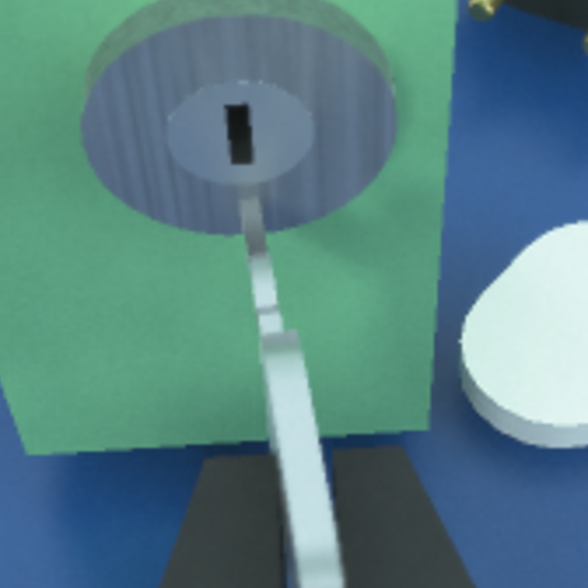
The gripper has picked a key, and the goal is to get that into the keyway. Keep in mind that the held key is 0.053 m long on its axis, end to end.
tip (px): [249, 207]
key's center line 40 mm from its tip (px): [306, 545]
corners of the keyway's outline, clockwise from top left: [224, 104], [249, 103], [254, 163], [231, 164]
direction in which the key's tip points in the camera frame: [-0.12, -0.75, 0.65]
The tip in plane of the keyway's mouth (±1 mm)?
yes
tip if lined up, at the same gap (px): [240, 137]
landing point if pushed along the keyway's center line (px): [249, 204]
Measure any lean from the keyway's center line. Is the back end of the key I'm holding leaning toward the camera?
Yes.
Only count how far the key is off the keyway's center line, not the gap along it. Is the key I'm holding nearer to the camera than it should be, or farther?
It's farther than it should be.
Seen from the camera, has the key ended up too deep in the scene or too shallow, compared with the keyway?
Too deep
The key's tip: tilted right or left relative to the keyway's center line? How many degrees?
left, 5°
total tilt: 8°
